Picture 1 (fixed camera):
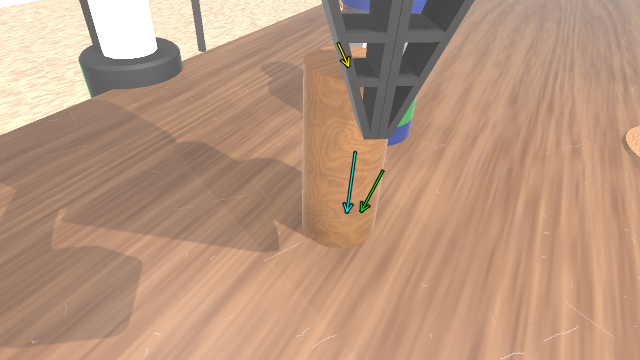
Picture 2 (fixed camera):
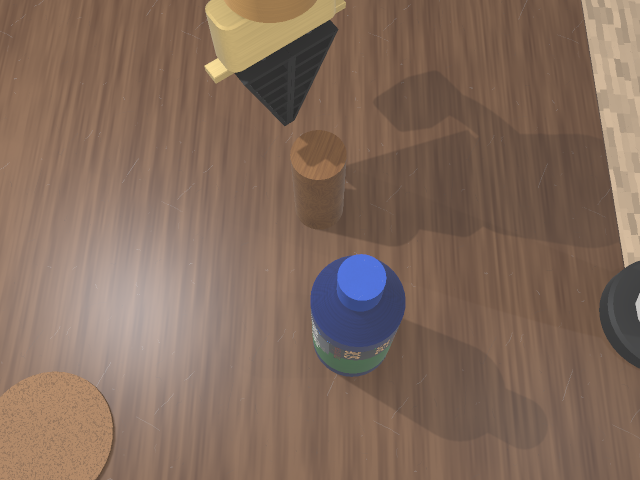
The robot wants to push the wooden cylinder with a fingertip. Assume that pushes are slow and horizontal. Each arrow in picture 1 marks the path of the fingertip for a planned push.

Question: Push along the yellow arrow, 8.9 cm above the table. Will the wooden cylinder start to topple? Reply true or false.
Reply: true
